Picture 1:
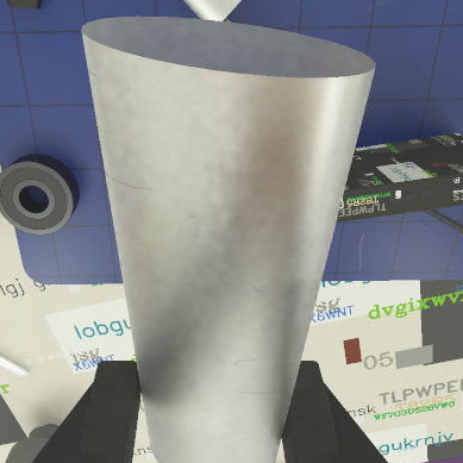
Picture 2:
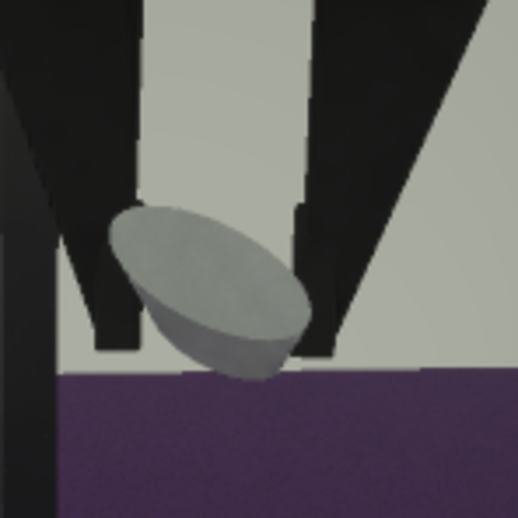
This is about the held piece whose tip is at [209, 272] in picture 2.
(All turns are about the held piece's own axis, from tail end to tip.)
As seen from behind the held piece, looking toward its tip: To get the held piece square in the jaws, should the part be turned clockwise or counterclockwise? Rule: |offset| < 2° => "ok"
clockwise
